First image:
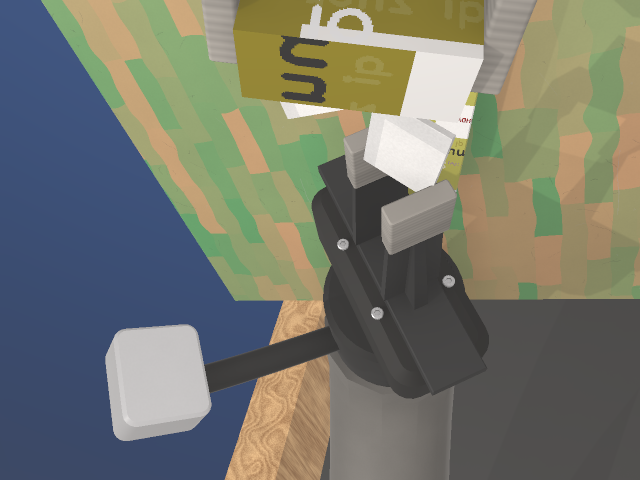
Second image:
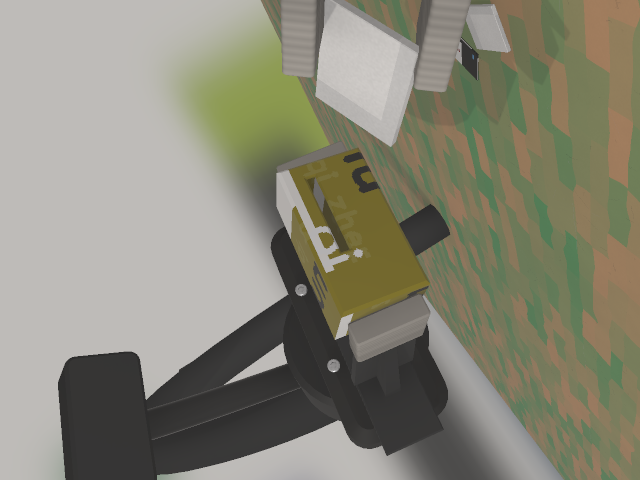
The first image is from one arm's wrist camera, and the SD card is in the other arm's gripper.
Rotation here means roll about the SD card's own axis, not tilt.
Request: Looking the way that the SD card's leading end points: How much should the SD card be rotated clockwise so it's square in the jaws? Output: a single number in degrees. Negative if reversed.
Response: -31.2
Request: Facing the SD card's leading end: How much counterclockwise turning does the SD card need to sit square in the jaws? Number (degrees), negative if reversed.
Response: -31.2
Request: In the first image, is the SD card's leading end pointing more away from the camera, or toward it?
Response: toward
